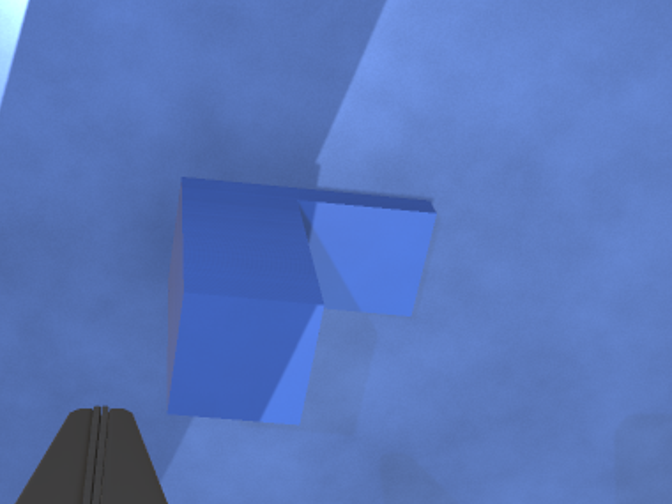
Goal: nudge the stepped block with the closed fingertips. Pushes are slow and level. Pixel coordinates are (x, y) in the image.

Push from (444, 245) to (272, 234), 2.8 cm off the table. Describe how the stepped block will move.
It slides, and turns counterclockwise by about 30° (seen from above).
